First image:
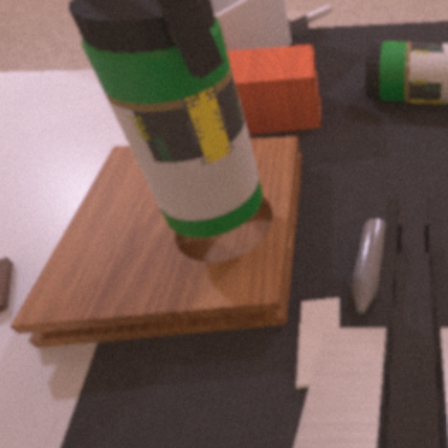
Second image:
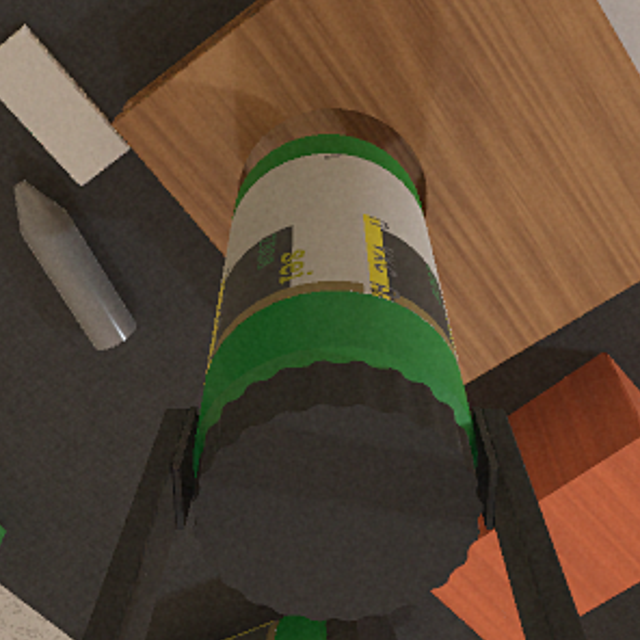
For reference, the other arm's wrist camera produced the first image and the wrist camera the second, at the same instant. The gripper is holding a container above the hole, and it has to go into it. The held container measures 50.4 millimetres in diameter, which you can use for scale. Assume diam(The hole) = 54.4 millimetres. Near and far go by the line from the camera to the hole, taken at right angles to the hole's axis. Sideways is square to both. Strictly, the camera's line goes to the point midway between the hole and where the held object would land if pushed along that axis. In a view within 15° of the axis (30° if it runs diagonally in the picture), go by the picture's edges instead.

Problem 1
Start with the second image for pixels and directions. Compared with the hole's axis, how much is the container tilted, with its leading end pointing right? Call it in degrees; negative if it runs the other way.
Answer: -1
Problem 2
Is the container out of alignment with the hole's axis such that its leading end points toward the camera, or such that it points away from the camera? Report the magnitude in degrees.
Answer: Toward, 3°
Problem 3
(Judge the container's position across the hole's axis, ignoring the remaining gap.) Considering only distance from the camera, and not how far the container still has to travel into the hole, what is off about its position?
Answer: It is too close to the camera
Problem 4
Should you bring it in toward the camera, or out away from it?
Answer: Out away from it
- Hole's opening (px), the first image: (225, 222)
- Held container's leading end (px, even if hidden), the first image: (216, 204)
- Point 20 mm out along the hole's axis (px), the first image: (215, 199)
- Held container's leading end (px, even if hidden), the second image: (327, 220)
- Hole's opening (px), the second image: (332, 201)
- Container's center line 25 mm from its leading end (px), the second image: (329, 264)
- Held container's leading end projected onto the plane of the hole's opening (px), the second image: (328, 196)
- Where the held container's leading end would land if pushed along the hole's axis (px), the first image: (224, 225)
